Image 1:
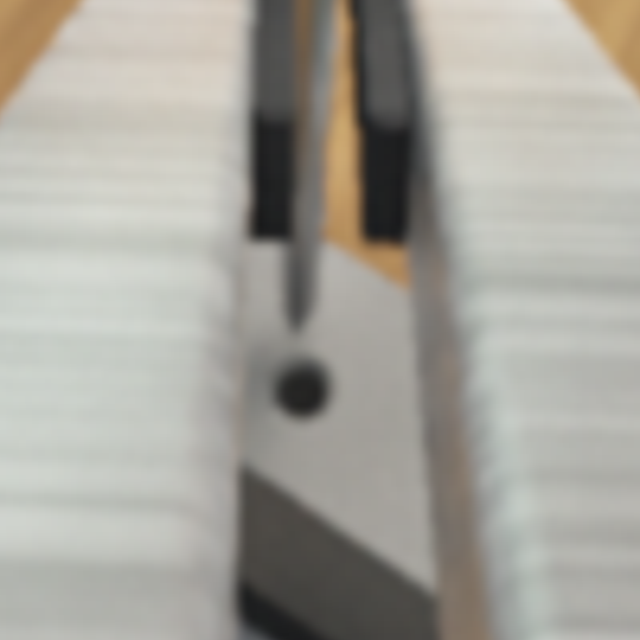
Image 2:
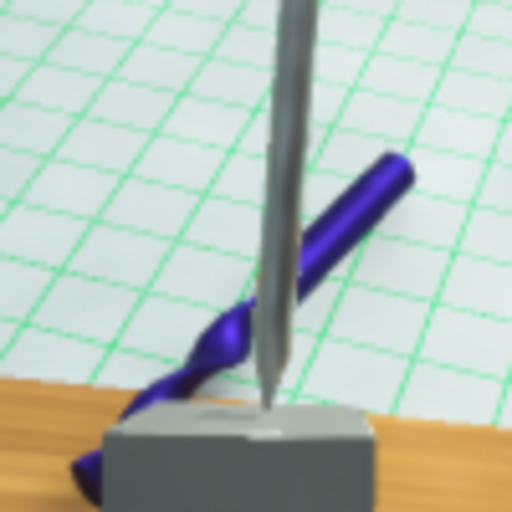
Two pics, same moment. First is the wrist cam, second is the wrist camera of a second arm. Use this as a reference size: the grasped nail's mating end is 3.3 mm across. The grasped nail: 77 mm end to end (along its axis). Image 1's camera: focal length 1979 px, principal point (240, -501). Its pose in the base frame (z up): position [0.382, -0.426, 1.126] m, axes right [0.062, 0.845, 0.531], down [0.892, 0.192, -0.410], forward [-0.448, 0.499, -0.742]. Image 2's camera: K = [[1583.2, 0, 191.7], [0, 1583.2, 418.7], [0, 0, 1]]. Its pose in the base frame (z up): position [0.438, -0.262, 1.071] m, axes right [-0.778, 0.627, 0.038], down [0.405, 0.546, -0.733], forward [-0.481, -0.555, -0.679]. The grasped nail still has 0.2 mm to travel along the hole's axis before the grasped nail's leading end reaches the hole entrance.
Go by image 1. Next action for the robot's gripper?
Tilt the grasped nail's rear end 3 degrees to the left and 2 degrees toward the viewer, pivoting on its tip. Move the grasped nail 0.0045 m toward the viewer. Then slide it straight in.
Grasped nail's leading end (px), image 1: (295, 332)
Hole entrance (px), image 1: (301, 388)
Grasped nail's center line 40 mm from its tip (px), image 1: (314, 23)
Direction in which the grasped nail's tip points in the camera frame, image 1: [-0.01, 0.78, 0.62]
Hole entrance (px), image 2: (222, 415)
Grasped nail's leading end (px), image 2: (267, 411)
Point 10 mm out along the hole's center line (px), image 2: (224, 290)
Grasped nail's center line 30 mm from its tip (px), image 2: (296, 39)
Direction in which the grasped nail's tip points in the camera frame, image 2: [-0.07, 0.99, 0.09]
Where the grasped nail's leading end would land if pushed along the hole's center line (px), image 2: (267, 414)
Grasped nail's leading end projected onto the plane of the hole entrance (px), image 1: (295, 333)

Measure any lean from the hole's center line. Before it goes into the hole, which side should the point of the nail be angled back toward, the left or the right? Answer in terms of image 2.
It should be angled back toward the right.

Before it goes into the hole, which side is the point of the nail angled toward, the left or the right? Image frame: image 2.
It's angled toward the left.
